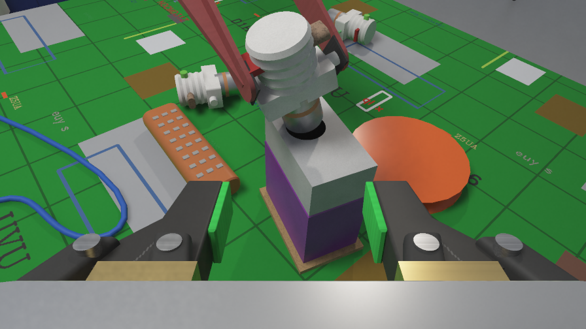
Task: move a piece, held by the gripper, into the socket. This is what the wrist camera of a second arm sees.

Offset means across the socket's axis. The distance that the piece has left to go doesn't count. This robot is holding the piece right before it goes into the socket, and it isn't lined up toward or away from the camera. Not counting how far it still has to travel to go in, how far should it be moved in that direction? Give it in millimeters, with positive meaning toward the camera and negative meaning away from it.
+2 mm

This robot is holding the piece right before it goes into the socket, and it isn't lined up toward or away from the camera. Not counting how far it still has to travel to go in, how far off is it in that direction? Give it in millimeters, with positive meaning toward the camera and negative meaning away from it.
-2 mm

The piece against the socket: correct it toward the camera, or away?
toward the camera

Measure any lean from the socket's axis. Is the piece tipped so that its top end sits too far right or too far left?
left

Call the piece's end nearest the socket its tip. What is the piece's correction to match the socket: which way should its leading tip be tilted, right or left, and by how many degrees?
Left, 14 degrees

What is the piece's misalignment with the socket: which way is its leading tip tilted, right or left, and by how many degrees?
Right, 14 degrees

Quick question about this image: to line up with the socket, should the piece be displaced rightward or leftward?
It should be displaced rightward.

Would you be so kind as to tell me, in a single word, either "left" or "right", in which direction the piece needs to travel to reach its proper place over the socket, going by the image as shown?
right

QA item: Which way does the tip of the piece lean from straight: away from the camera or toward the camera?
The tip leans 11° away from the camera.

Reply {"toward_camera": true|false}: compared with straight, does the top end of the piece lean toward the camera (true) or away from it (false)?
{"toward_camera": true}

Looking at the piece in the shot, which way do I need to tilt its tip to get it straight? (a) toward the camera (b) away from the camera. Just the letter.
a
